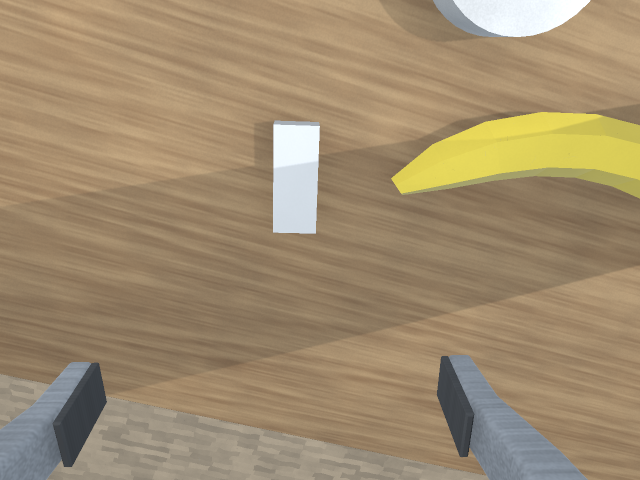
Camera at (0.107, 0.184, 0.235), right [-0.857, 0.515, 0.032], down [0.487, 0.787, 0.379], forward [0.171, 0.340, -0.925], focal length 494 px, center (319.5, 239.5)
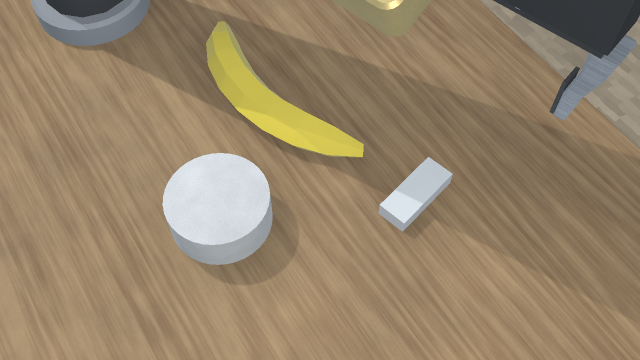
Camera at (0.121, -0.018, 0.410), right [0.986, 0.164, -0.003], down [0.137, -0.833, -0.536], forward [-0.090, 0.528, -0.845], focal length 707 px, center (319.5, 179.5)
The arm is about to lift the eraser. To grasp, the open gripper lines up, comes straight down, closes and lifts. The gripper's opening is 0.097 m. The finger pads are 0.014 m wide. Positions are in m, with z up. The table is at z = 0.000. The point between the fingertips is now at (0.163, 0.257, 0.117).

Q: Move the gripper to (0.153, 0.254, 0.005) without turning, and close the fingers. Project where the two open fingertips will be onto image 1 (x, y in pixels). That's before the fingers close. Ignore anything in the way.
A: (199, 221) and (395, 219)

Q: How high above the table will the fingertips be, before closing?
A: 0.005 m

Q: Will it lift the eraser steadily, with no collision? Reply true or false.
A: true

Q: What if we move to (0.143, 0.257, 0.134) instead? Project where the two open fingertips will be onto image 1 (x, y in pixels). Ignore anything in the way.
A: (139, 392) and (526, 384)

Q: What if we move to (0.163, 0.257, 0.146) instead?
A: (57, 462) and (469, 451)

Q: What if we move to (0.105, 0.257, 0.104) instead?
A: (273, 267) and (600, 263)
